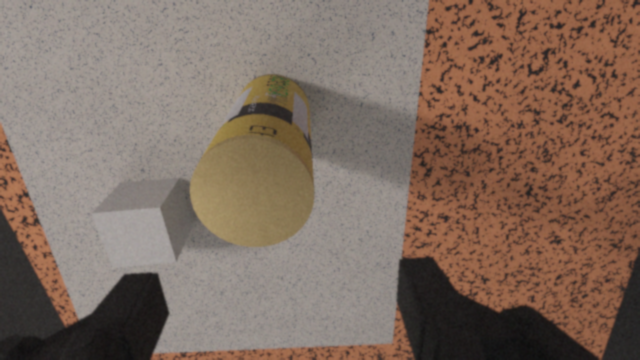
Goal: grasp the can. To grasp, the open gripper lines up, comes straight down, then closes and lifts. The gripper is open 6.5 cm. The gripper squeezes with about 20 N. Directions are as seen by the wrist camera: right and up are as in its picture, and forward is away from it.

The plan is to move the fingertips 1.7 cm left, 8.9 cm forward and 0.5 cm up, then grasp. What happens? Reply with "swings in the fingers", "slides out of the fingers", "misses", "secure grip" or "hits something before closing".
slides out of the fingers
